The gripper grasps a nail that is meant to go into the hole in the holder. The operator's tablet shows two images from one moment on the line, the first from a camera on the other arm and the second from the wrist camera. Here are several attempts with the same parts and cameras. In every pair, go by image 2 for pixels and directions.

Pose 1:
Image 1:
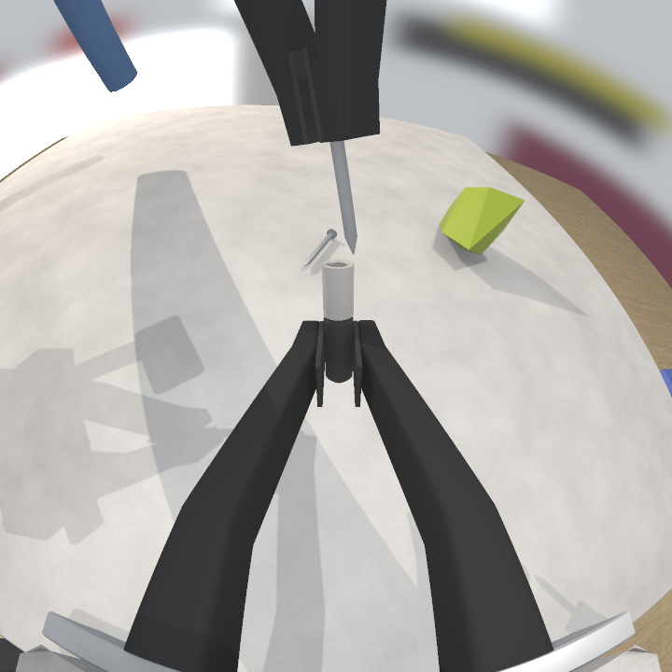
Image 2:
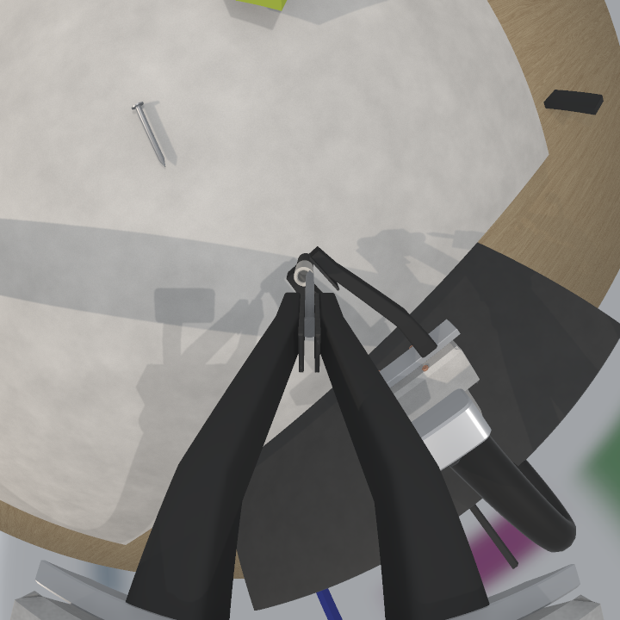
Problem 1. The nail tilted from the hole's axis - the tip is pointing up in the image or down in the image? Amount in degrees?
up, 12°

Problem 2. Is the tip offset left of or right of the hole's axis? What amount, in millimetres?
right, 3 mm
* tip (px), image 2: (309, 270)
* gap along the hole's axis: 3 mm

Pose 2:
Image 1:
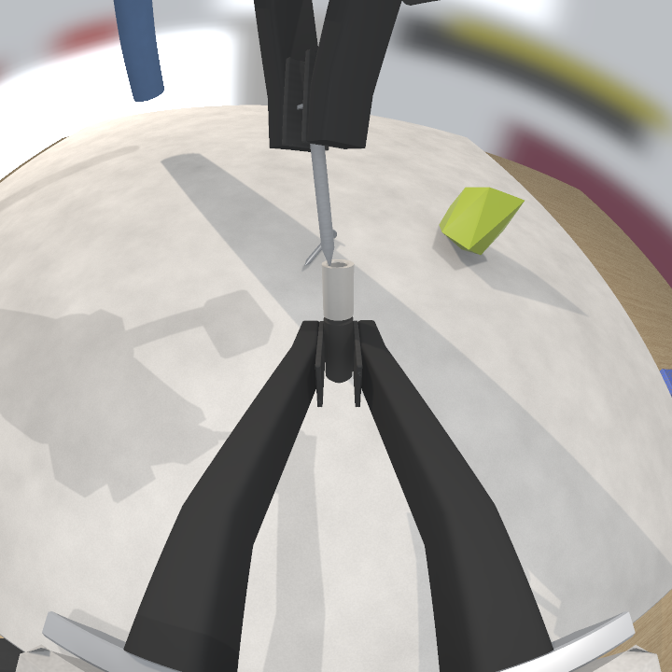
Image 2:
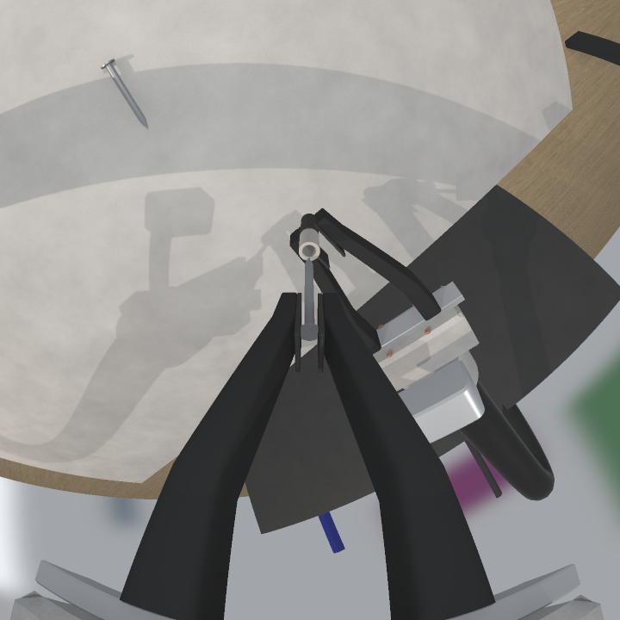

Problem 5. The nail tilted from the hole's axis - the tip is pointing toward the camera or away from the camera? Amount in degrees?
toward, 7°

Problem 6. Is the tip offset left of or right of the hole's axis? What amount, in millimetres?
0 mm
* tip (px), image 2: (308, 258)
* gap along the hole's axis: 0 mm
